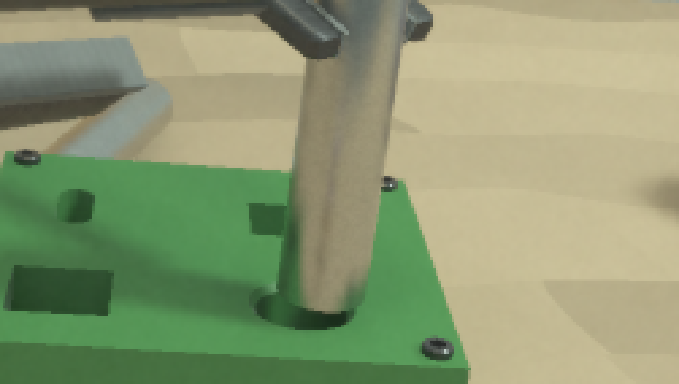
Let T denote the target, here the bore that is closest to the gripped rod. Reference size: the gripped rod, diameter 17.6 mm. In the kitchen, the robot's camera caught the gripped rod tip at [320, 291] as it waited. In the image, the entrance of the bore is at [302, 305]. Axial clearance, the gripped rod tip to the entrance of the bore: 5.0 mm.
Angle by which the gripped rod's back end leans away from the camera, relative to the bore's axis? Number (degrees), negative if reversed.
0
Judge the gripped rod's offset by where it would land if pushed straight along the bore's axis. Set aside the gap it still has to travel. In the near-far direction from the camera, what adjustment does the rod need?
Move it farther from the camera.
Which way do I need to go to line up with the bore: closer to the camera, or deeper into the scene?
Deeper into the scene.
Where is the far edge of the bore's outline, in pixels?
[304, 285]
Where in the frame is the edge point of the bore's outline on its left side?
[255, 299]
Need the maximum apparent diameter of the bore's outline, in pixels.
94 px
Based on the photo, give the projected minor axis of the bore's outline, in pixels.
41 px
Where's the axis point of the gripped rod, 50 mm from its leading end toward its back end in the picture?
[354, 47]
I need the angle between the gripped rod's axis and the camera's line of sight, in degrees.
65 degrees
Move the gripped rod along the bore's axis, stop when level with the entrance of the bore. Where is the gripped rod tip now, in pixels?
[318, 314]
